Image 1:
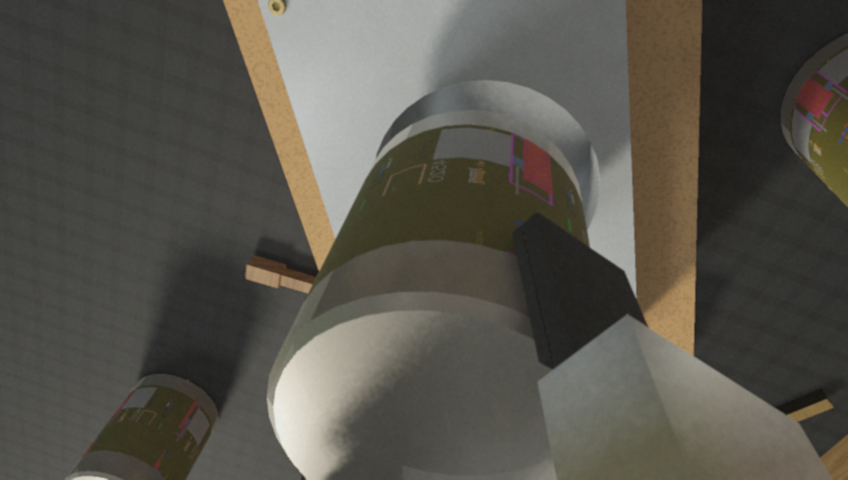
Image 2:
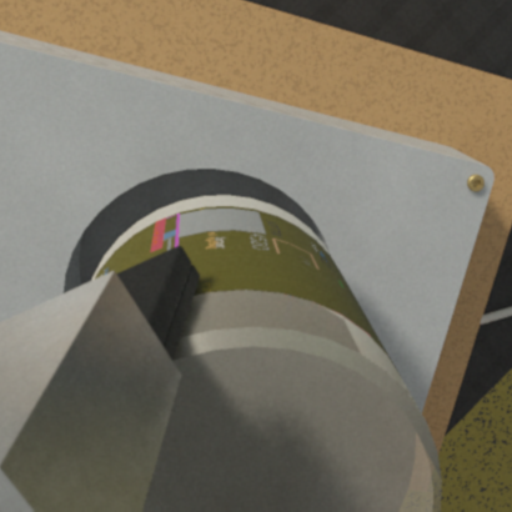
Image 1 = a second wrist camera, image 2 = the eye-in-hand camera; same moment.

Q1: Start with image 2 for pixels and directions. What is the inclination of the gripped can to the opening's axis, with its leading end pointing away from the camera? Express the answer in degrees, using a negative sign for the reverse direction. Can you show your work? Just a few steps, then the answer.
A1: If it were straight, the gripped can would be seen about 23° from end-on
It's seen about 22° from end-on
Its rear end leans 23 - 22 = 1° nearer to the camera, so its leading end points further from the camera
Answer: +1

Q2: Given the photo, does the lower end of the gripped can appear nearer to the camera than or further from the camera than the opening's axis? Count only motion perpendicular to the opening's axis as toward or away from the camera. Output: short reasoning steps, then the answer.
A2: Image 2: leading end at [220, 315], opening at [205, 298]
Image 1: leading end at [470, 210], opening at [483, 191]
Let g be the gap along the axis, d the offset away from image 2's camera, and s the offset to the right in image 2
s ≈ 3.3 mm
In image 2 it looks 4.6 mm out along the axis: 0.36 g + 0.93 d - 0.02 s = 4.6
In image 1 it looks 5.9 mm out along the axis: 0.46 g - 0.47 d - 0.75 s = 5.9
Solving: g = 16.7 mm, d = -1.5 mm
Answer: nearer
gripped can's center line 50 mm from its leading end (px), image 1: [453, 322]
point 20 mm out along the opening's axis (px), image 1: [479, 223]
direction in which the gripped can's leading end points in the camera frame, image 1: [0.14, -0.52, 0.84]
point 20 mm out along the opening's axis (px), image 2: [207, 327]
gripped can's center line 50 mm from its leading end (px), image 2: [229, 419]
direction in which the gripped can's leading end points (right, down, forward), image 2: [-0.25, -0.24, 0.94]
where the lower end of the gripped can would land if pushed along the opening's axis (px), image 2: [217, 291]
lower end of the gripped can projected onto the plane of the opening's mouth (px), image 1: [474, 185]
